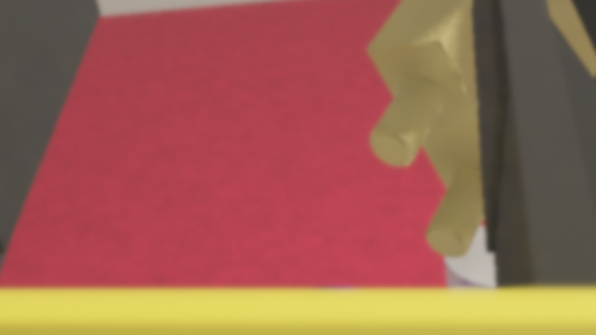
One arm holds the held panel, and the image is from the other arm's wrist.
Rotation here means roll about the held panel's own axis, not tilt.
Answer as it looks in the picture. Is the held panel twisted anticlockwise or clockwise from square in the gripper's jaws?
Anticlockwise

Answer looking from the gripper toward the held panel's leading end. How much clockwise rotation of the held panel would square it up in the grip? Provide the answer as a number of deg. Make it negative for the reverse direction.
-17

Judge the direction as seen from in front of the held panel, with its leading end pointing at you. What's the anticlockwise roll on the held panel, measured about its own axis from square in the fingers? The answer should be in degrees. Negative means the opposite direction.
17

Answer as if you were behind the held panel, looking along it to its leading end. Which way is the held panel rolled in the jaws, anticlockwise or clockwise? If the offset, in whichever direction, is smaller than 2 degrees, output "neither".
Clockwise
